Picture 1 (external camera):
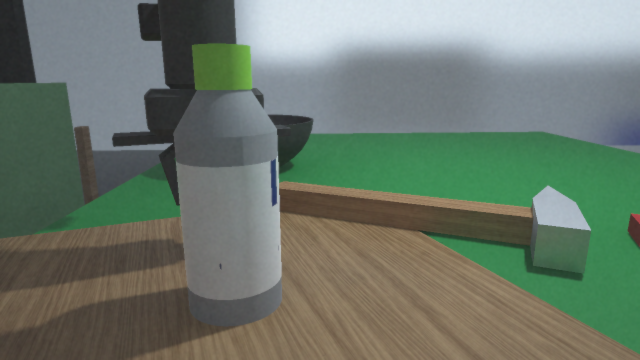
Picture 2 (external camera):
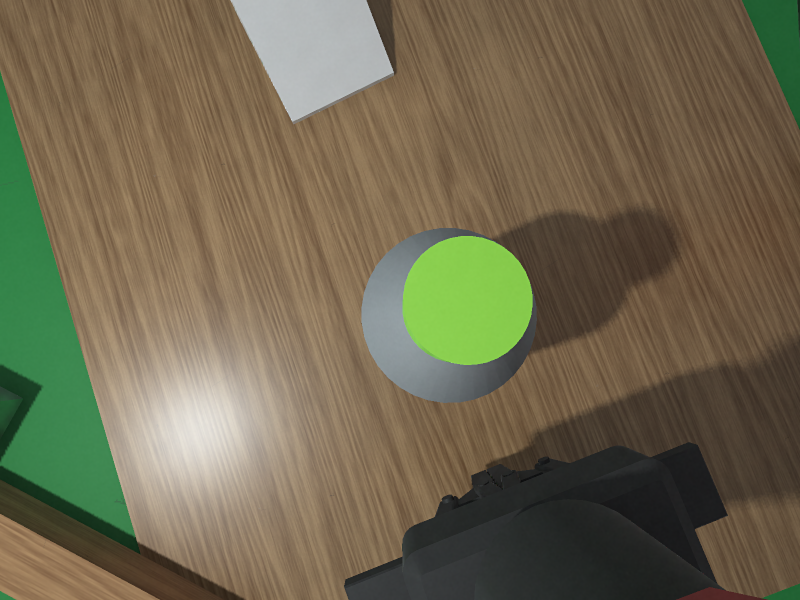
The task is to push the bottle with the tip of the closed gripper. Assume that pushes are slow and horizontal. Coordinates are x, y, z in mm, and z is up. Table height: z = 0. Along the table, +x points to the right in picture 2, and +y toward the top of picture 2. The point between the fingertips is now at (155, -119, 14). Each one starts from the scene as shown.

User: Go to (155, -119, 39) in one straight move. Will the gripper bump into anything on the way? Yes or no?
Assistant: No

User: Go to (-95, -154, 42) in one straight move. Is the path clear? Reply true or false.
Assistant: true

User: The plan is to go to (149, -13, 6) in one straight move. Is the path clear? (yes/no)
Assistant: no

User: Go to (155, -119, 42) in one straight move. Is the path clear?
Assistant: Yes.

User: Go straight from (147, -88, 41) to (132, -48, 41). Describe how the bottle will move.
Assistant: It slides along, and stays upright.
